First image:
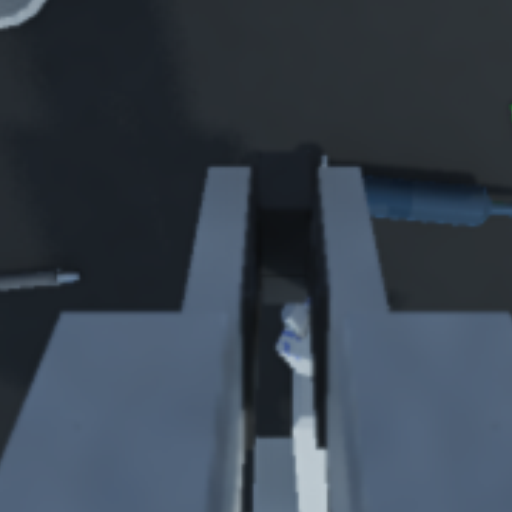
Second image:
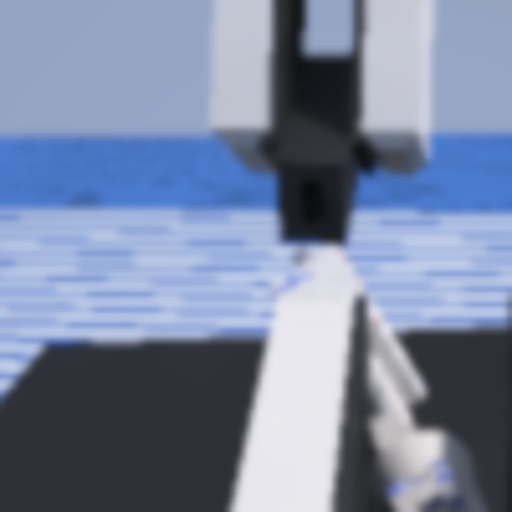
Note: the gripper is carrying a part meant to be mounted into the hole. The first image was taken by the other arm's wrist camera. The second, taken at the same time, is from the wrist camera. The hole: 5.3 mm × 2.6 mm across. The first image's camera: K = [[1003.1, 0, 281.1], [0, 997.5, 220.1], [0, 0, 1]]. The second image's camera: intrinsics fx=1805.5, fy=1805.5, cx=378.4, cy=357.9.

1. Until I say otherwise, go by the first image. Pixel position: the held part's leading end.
[289, 308]

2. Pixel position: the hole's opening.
[284, 277]

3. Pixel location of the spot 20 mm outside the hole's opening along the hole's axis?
[283, 330]

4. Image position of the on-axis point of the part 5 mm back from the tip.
[299, 319]

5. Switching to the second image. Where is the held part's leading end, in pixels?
[307, 266]

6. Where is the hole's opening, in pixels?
[311, 203]

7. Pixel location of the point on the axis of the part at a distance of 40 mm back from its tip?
[434, 505]

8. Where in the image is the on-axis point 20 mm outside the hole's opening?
[289, 301]

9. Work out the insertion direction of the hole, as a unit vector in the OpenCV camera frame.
[0.07, -0.52, 0.85]

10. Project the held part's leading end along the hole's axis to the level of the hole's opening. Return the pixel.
[320, 208]

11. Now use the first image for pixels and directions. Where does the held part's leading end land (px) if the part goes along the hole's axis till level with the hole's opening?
[289, 273]

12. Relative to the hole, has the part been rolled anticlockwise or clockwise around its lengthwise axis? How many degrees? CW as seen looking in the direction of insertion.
Anticlockwise, 26 degrees

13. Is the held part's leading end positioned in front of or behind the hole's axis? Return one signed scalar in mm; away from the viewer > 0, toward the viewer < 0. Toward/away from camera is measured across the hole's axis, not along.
0.6

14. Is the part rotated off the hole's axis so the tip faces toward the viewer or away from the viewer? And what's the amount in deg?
Toward, 1 degree

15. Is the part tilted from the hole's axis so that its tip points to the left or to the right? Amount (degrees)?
Left, 20 degrees

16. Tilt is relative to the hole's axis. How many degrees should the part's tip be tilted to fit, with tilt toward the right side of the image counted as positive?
20°

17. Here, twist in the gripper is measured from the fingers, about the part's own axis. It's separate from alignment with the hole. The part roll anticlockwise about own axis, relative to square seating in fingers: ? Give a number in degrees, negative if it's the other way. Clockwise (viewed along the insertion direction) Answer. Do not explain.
25
